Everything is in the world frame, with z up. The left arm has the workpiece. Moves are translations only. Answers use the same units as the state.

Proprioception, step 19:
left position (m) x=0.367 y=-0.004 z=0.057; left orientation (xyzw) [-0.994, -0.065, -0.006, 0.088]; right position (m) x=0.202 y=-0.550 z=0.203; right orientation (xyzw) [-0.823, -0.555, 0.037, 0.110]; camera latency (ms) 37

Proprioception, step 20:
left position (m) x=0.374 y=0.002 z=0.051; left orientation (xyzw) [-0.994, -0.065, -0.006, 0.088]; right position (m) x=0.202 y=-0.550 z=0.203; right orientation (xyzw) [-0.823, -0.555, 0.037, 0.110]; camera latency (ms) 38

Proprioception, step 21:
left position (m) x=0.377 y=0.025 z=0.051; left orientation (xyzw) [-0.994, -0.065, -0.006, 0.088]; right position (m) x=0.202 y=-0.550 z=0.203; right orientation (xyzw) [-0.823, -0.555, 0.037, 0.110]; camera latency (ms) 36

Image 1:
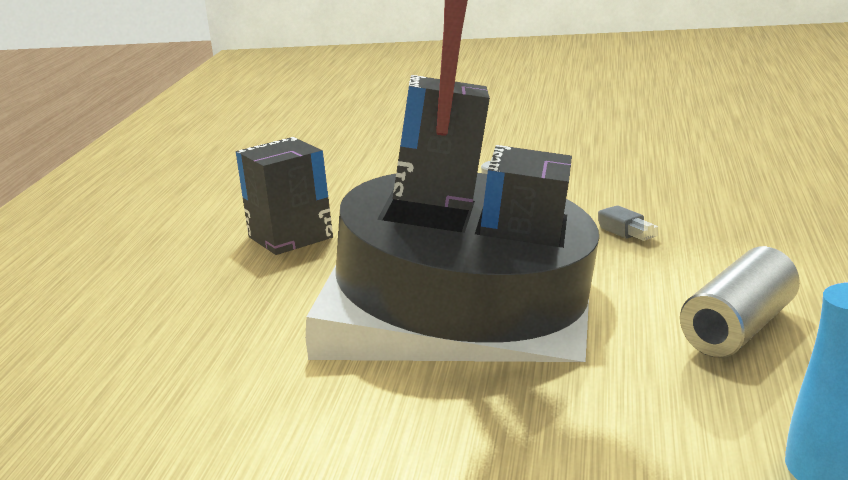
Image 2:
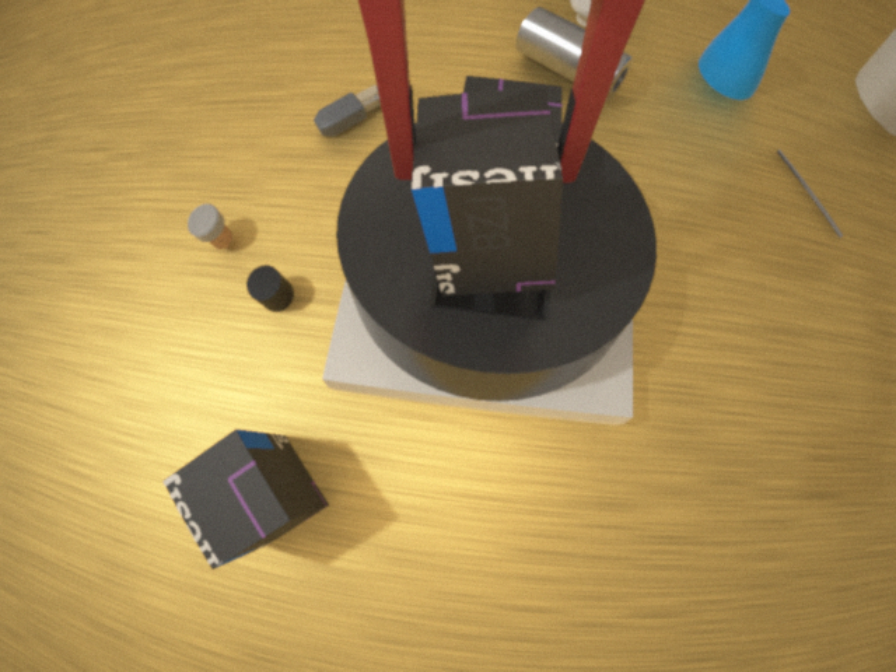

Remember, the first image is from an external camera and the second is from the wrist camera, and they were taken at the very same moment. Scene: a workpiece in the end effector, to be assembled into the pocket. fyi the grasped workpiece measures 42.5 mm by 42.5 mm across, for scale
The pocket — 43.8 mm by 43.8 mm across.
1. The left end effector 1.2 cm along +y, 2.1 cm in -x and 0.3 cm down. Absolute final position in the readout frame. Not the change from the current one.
x=0.356 y=0.037 z=0.048

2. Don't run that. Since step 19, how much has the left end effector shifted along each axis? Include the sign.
x=0.010 y=0.029 z=-0.006

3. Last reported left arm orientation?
[-0.994, -0.065, -0.006, 0.088]

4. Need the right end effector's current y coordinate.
-0.550 m
